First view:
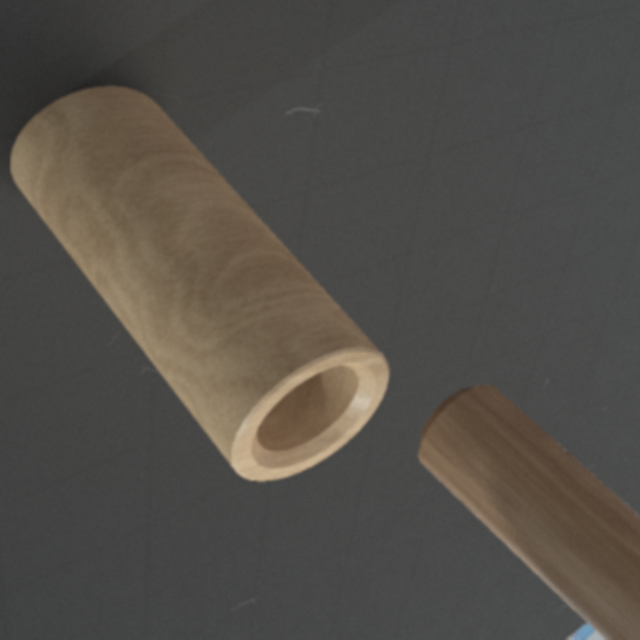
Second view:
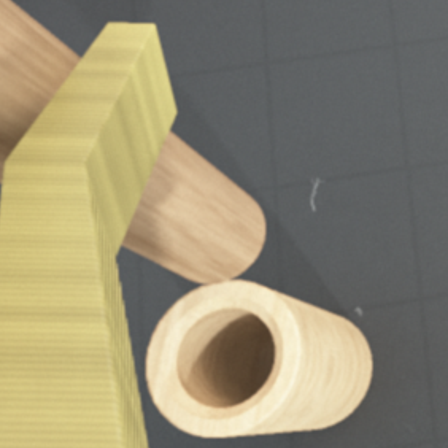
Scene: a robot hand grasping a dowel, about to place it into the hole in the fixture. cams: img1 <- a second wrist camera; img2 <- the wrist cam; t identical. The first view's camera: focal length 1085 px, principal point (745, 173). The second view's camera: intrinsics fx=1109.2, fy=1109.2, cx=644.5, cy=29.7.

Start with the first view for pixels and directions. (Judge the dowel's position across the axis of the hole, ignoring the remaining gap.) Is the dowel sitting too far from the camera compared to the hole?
Yes
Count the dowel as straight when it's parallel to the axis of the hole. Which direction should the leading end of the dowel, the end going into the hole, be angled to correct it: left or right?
right
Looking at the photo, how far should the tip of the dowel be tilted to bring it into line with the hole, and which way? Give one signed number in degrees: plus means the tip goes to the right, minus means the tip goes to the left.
4.4°
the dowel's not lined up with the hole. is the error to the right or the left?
to the right
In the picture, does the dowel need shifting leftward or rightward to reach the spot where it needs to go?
It needs shifting leftward.
